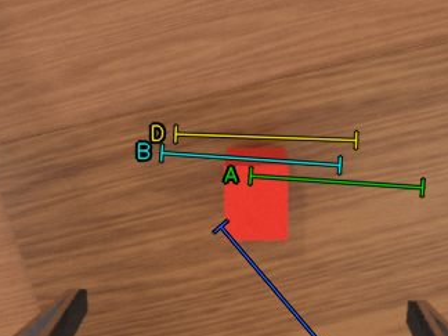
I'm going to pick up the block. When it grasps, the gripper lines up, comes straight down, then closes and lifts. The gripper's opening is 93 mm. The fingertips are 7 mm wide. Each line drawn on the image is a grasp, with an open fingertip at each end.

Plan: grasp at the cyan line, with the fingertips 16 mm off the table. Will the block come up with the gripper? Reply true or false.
true
